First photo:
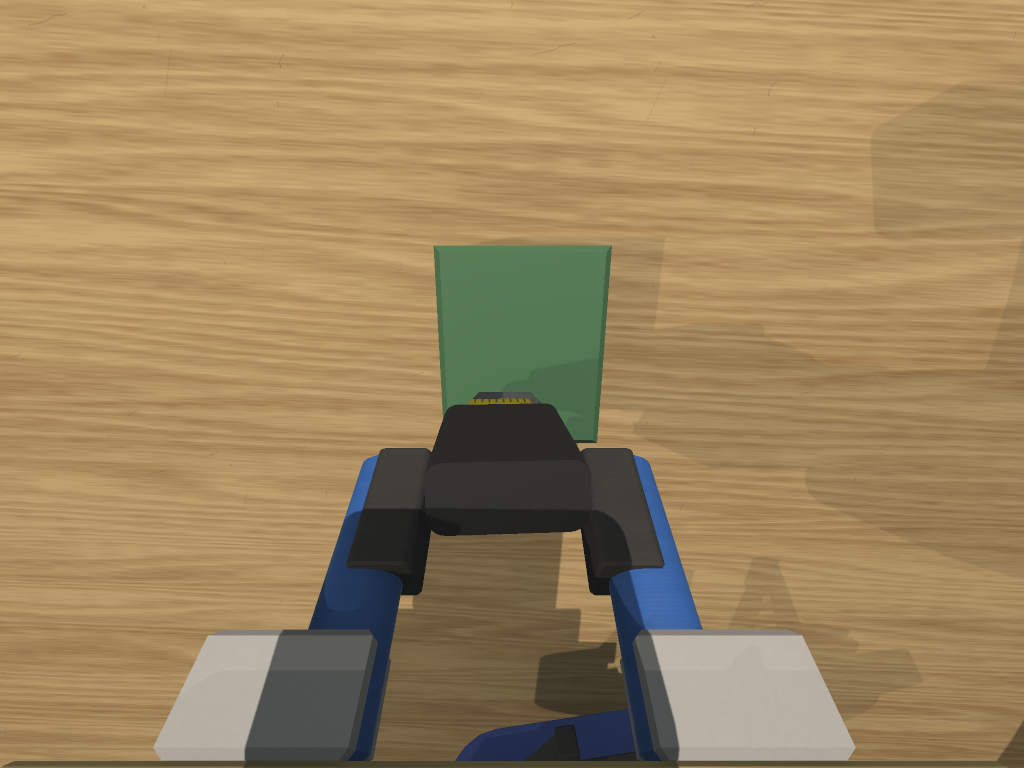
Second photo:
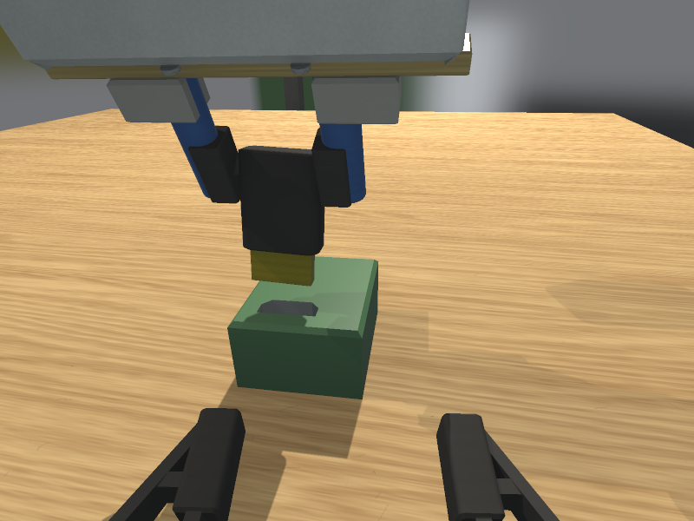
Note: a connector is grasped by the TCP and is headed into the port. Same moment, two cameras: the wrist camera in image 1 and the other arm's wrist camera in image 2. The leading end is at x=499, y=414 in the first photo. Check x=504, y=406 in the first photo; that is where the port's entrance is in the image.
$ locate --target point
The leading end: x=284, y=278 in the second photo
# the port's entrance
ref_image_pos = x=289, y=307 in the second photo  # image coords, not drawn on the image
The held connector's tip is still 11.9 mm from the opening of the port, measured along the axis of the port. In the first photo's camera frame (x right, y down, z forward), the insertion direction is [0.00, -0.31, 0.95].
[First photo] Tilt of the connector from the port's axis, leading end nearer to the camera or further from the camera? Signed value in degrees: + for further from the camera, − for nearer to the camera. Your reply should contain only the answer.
4
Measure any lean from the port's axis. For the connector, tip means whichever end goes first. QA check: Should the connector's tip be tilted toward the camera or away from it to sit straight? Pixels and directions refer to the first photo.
The tip should be tilted 4° toward the camera.
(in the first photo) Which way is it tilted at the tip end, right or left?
left
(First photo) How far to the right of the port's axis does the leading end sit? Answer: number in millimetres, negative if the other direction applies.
-1.4
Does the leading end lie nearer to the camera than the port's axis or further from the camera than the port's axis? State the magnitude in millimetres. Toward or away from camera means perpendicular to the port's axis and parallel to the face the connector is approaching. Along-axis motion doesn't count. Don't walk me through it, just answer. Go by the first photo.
nearer, 1.9 mm
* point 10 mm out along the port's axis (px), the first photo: x=504, y=418
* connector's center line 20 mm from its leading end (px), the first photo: x=502, y=439
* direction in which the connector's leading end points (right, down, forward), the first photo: [-0.05, -0.25, 0.97]
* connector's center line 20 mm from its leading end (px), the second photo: x=283, y=228
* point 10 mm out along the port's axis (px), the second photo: x=286, y=285
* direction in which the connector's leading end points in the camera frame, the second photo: [-0.04, 0.92, 0.40]
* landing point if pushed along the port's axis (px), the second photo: x=287, y=304
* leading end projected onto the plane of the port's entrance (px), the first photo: x=500, y=400
